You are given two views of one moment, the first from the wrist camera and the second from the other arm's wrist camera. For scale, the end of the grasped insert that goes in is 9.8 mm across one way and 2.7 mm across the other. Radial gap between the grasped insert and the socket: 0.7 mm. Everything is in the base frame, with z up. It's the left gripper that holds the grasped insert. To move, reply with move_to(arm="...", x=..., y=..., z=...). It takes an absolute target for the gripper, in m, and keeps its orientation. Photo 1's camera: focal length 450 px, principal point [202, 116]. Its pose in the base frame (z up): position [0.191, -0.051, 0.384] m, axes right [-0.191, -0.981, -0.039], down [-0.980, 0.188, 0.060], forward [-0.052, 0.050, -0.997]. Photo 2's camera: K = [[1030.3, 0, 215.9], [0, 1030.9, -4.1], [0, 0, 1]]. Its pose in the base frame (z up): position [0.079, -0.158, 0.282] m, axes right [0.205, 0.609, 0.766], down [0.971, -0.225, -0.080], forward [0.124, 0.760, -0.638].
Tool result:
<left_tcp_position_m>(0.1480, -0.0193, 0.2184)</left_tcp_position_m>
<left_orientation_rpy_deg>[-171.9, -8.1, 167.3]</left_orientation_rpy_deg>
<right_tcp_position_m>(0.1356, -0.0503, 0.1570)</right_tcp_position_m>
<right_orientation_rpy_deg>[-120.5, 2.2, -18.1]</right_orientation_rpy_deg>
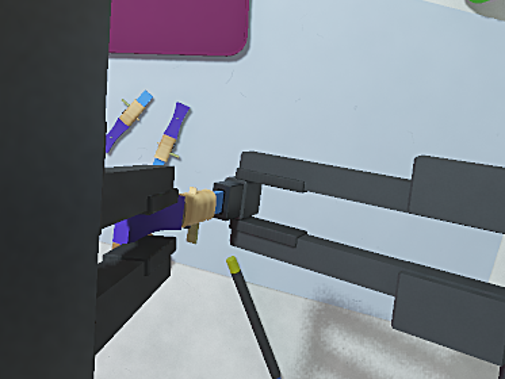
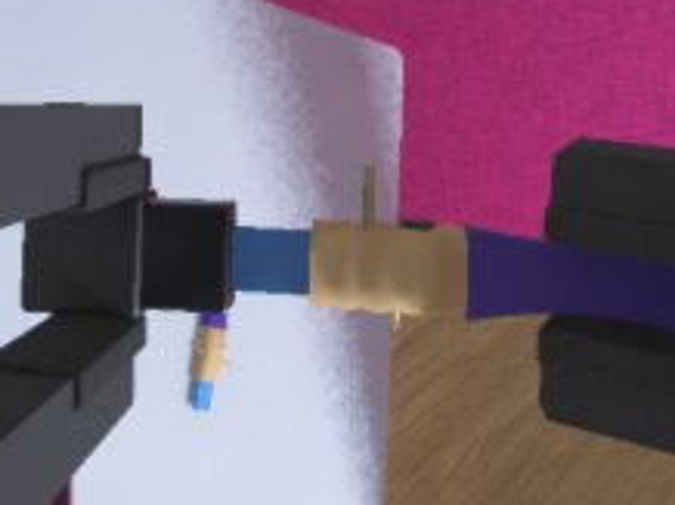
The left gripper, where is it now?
(0.1480, -0.0193, 0.2184)
